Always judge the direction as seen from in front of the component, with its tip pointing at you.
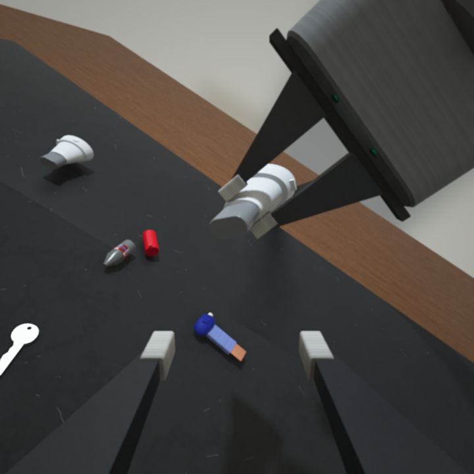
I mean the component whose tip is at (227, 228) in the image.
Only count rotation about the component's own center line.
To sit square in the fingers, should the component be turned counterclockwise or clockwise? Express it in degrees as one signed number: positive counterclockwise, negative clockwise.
+24

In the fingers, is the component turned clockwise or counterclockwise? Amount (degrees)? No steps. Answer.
24° clockwise
